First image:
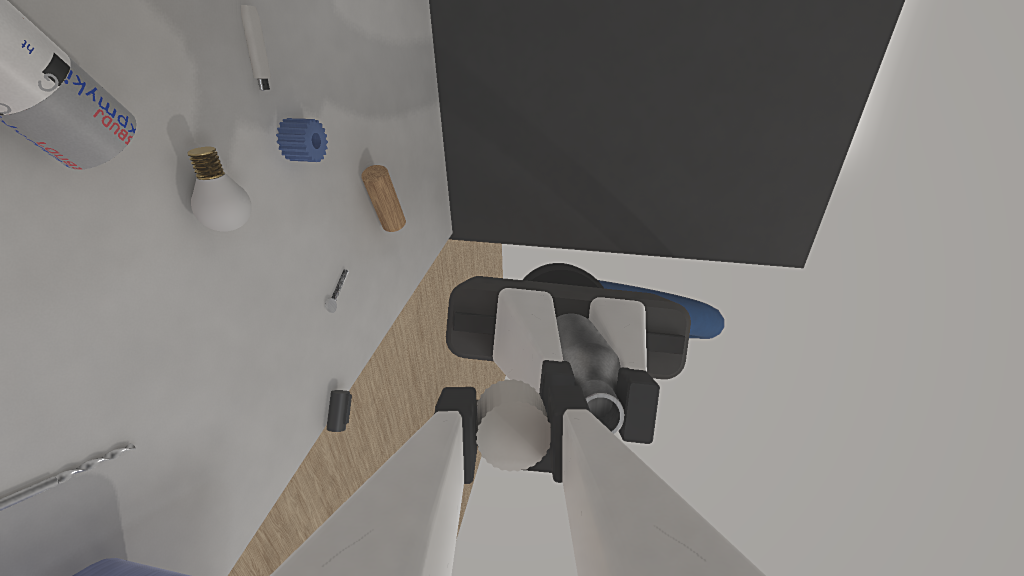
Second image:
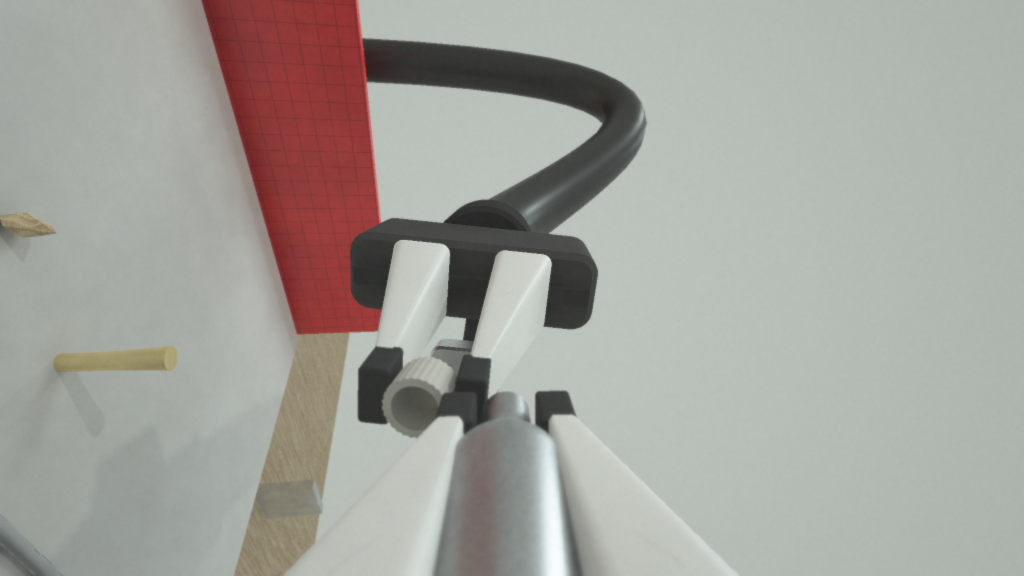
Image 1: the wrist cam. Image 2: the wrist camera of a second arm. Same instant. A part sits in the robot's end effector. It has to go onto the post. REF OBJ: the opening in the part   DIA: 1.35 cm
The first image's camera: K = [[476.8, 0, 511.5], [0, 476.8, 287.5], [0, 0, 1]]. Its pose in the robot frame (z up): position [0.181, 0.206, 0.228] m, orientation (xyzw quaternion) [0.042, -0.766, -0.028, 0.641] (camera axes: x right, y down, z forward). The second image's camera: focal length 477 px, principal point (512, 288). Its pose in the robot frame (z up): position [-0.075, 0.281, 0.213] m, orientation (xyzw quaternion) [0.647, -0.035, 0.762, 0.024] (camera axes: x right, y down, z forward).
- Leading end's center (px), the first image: (509, 411)
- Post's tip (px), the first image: (600, 416)
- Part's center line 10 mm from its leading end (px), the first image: (513, 429)
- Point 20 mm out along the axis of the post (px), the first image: (613, 447)
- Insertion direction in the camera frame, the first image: [0.04, -0.09, 1.00]
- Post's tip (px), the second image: (505, 413)
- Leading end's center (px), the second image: (414, 408)
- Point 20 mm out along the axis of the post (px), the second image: (505, 384)
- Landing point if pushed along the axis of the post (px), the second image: (413, 411)
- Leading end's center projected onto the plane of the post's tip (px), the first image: (510, 409)
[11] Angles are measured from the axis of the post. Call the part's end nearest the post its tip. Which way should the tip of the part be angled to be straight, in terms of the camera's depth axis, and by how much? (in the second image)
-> Toward the camera, 6.8°
